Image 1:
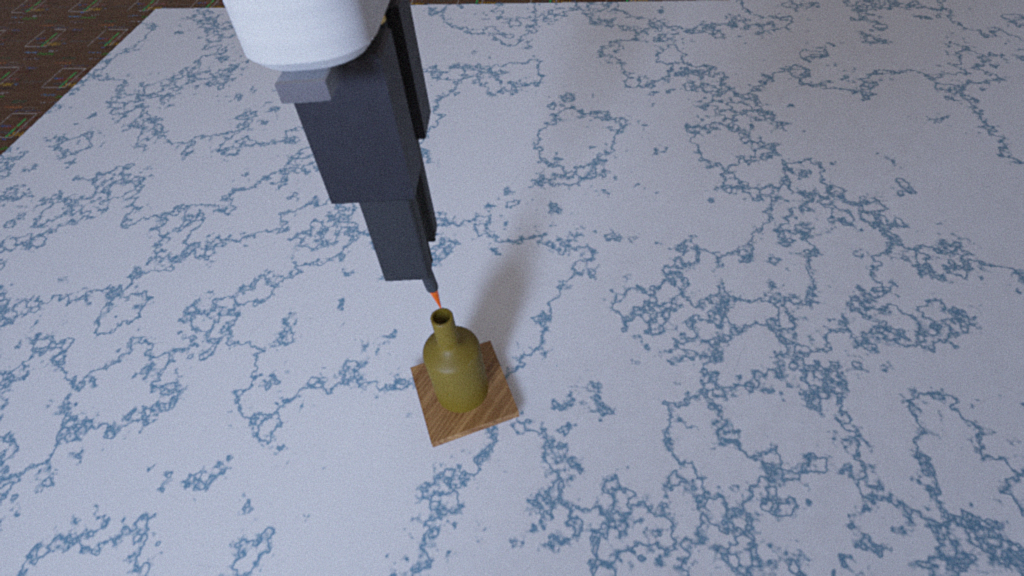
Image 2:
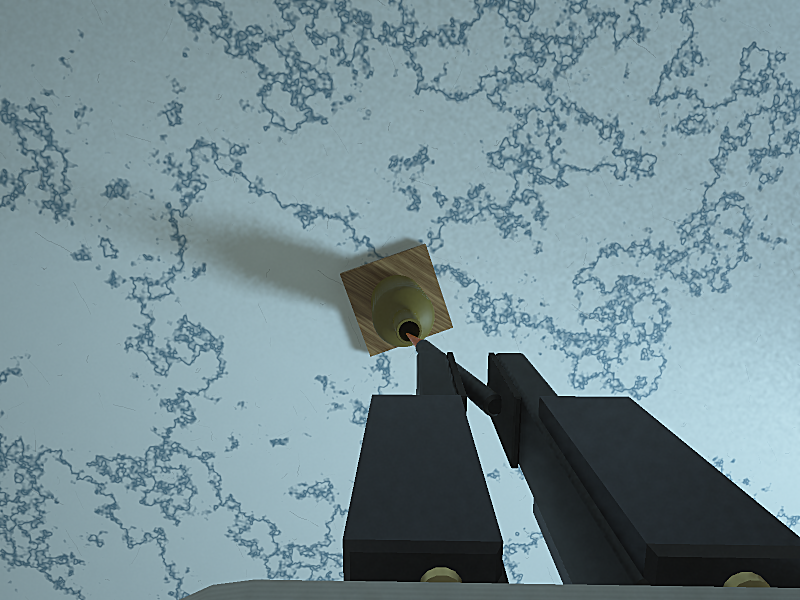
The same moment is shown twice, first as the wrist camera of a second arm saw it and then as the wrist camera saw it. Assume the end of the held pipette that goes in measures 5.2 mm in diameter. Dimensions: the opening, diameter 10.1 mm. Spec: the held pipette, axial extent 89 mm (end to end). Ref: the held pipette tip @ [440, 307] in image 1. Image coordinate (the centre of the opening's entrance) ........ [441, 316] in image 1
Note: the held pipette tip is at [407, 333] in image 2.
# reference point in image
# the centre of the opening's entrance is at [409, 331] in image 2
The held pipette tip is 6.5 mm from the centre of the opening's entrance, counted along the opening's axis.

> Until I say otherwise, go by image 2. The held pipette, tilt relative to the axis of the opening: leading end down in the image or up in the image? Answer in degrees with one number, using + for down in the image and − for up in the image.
0
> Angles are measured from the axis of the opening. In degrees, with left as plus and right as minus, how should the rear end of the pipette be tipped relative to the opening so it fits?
+11°
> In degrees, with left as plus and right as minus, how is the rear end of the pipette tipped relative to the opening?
-11°
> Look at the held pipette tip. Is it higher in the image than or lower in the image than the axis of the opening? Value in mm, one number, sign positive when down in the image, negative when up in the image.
0
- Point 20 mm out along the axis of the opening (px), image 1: [435, 294]
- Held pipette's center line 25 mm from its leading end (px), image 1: [431, 286]
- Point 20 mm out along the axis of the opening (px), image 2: [413, 342]
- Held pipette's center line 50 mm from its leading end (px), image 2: [445, 365]
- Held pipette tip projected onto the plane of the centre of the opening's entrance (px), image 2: [405, 330]
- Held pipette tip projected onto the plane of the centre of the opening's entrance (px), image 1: [442, 314]
